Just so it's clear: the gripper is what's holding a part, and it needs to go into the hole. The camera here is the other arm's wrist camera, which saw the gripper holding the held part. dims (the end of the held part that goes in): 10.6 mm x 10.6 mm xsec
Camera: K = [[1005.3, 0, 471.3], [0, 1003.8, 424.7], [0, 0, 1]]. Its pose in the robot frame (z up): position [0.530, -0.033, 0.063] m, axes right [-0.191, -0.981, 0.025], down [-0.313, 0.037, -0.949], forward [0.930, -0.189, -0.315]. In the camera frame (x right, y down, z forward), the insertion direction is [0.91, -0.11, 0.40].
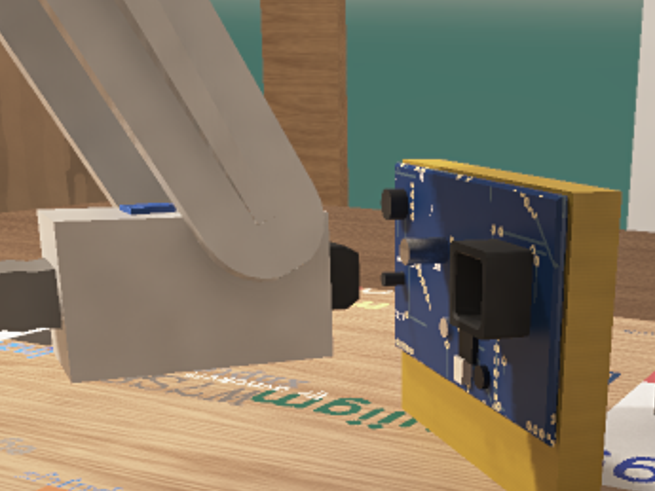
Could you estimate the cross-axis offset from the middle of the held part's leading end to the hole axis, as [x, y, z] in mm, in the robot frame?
[-1.1, -0.3, -3.8]

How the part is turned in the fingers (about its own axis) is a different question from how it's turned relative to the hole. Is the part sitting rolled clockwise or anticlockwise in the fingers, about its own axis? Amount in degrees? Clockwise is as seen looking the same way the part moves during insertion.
Clockwise, 18 deg

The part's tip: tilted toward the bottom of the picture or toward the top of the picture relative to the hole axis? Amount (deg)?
Up, 1 deg
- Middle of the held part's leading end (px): (351, 273)
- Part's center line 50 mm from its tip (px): (35, 293)
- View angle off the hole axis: 66 deg
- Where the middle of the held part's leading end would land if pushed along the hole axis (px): (464, 267)
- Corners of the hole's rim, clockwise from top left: (454, 251), (481, 261), (479, 328), (452, 315)

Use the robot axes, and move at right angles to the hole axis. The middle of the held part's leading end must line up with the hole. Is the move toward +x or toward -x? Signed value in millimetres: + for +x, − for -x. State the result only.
-1
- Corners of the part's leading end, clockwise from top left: (342, 247), (359, 252), (360, 299), (343, 293)

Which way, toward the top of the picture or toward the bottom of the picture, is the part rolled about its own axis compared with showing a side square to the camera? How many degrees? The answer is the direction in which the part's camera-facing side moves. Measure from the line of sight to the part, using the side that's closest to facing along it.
Down, 8 deg
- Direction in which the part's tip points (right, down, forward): [0.89, -0.13, 0.44]

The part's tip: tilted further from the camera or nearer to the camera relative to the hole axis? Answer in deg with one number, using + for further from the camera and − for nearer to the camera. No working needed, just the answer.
3

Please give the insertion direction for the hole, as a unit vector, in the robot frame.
[0.24, -0.97, 0.00]

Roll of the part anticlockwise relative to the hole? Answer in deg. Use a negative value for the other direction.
2
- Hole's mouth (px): (466, 289)

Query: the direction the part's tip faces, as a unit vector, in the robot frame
[0.28, -0.96, 0.00]
